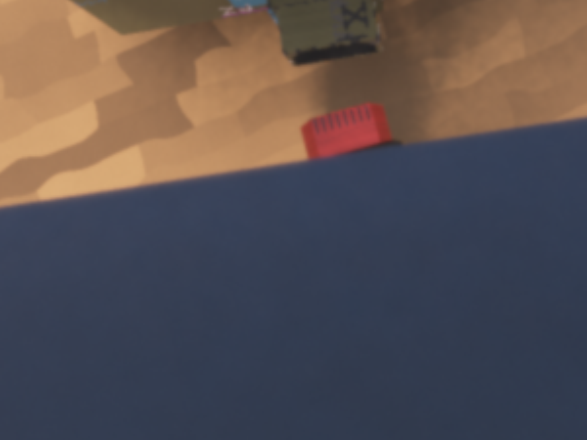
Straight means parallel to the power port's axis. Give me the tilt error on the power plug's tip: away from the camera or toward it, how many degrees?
Away from the camera, 5°

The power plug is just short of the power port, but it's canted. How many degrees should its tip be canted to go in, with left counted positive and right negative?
-6°

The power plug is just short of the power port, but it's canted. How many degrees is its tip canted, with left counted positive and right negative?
+6°

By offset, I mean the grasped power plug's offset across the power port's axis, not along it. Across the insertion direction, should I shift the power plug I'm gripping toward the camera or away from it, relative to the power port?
I should shift it away from the camera.
